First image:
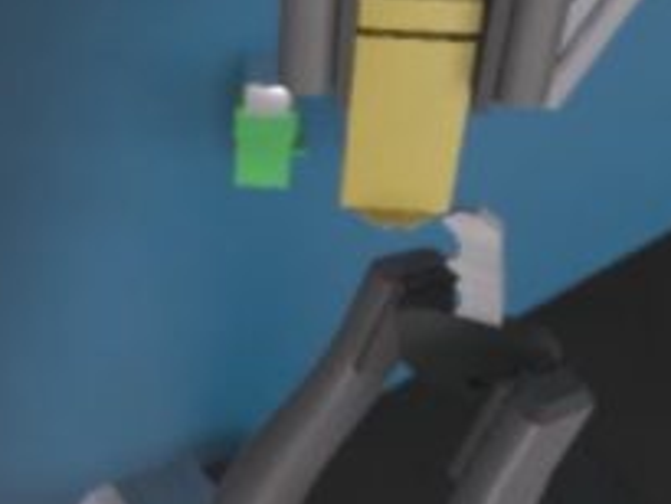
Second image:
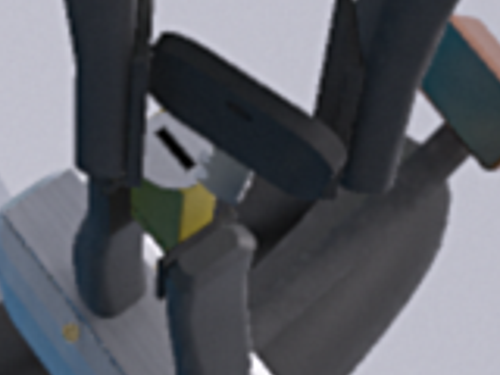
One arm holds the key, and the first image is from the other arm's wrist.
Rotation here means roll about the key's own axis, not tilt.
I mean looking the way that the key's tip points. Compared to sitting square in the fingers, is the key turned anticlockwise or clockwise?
Clockwise

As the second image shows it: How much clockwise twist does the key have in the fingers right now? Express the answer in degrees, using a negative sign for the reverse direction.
31

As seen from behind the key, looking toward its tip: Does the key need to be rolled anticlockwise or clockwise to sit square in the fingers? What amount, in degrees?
31° anticlockwise
